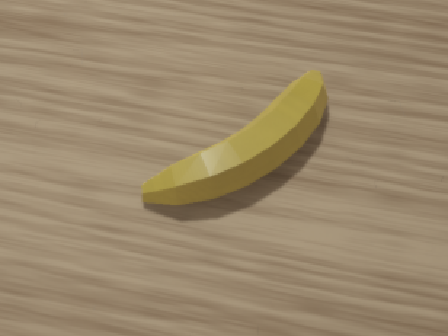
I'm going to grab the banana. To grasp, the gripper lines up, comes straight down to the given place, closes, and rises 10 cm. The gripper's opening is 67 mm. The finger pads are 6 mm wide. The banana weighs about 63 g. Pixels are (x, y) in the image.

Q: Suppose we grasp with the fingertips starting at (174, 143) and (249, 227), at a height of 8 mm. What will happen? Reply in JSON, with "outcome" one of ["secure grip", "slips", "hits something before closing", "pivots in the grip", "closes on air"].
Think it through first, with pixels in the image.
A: Way in: clear.
The fingers overlap it by 19 mm from their tips.
Width at the pads: 31 mm
Once gripped, the pads press on it about 10° from head-on.
Weight: about 63 g
Center of mass: (252, 143), 34 mm horizontally from the middle of where it's gripped
The pads can hold that.
Answer: {"outcome": "secure grip"}
